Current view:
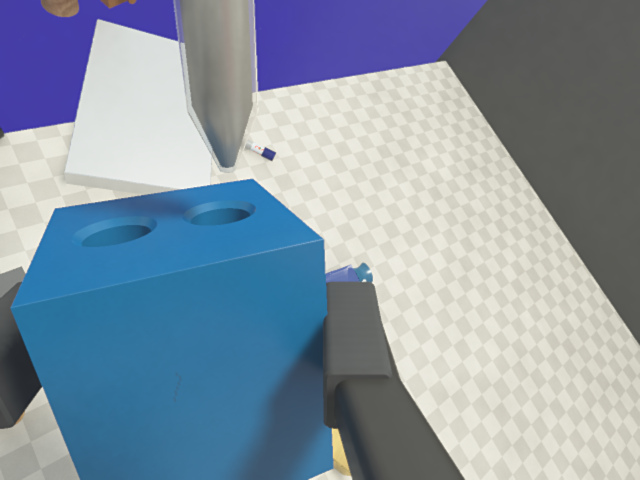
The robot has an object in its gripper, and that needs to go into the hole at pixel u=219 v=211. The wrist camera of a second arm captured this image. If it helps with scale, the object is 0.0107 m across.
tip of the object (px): (227, 170)
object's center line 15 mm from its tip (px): (220, 73)
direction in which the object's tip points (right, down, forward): [-0.03, 0.87, 0.50]
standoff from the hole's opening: 1.0 cm
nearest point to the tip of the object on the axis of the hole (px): (212, 161)
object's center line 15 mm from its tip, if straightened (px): (214, 72)
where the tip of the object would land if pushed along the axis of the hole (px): (235, 224)
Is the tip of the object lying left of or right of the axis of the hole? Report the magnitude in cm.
0.2 cm right
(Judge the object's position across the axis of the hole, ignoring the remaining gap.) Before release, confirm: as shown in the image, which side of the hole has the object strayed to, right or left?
Right
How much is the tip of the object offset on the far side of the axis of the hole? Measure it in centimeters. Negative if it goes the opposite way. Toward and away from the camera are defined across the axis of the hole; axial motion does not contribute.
-0.8
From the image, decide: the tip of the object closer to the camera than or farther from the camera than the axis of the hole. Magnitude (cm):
0.8 cm closer
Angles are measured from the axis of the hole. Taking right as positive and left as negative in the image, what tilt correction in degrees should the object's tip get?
3°
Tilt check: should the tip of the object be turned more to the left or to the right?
right
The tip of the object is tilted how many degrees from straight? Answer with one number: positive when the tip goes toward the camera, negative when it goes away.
-7°
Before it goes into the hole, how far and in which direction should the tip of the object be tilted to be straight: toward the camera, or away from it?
7° toward the camera
